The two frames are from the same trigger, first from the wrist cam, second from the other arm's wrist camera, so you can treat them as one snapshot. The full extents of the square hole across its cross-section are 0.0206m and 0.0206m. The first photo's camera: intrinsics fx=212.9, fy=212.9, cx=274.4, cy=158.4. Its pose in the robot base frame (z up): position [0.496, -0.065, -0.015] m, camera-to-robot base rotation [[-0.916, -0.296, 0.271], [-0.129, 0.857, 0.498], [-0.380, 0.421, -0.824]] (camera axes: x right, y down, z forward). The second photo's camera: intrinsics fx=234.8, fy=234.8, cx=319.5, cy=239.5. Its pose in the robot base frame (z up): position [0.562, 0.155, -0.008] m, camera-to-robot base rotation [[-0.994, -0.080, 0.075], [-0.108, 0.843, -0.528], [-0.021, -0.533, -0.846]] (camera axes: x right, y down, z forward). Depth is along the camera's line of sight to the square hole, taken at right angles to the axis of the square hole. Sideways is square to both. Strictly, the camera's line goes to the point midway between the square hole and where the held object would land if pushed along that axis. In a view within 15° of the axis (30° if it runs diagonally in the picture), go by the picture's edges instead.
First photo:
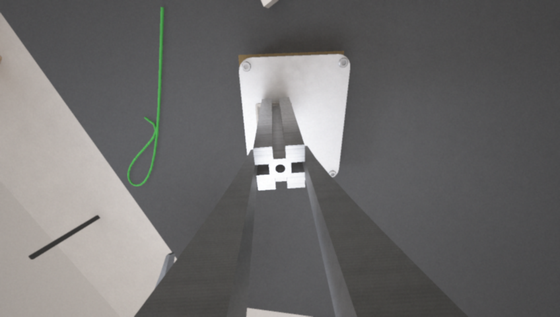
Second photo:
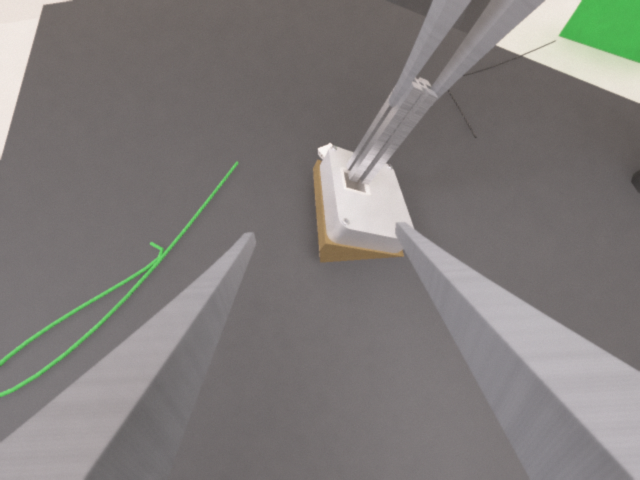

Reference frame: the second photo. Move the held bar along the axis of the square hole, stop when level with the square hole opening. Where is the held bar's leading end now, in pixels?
(356, 175)
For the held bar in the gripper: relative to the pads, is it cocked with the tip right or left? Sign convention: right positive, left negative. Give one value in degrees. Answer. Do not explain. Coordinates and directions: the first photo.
0
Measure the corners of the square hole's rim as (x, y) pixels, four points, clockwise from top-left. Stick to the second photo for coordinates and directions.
(344, 170), (363, 176), (367, 191), (347, 186)
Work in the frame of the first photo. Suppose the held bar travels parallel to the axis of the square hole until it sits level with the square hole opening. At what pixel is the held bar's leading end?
(276, 111)
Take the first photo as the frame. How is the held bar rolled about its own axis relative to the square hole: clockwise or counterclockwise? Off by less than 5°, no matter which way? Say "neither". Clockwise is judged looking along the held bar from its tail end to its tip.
neither
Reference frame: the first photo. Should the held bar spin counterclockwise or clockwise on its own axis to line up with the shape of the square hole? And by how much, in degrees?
Clockwise, 2°
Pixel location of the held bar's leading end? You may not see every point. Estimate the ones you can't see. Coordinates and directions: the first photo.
(276, 111)
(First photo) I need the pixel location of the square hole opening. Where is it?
(274, 121)
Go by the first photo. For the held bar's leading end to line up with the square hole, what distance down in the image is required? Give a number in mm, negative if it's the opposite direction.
+7.7
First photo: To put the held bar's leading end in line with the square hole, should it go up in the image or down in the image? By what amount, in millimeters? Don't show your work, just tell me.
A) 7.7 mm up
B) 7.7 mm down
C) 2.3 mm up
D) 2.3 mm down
B
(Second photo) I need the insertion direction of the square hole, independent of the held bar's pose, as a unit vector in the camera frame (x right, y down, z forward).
[-0.39, 0.51, 0.76]
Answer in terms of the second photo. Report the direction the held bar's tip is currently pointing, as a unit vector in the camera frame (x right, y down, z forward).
[-0.37, 0.49, 0.79]
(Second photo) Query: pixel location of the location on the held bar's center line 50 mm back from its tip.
(389, 128)
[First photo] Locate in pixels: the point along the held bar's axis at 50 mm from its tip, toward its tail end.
(278, 136)
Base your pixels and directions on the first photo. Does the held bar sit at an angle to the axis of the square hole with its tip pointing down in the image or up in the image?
Up
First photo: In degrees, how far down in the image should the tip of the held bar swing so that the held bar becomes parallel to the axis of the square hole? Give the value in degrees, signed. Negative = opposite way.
+2
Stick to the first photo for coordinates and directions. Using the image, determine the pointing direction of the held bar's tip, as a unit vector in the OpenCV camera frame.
[-0.01, -0.47, 0.88]
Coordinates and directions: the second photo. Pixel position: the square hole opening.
(356, 181)
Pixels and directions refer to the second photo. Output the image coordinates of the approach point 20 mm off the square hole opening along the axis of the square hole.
(368, 164)
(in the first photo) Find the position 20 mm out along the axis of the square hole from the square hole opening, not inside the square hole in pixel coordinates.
(275, 129)
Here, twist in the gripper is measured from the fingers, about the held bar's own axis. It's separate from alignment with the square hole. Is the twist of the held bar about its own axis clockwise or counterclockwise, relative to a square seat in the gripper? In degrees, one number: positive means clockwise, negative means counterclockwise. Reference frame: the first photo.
0
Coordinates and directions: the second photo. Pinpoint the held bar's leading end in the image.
(357, 174)
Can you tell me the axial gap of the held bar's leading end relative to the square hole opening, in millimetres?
1.4 mm
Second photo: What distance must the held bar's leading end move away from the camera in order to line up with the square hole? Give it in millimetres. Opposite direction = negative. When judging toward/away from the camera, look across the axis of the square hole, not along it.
-7.5
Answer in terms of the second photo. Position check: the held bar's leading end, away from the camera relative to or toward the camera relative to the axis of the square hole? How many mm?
Away, 7.5 mm
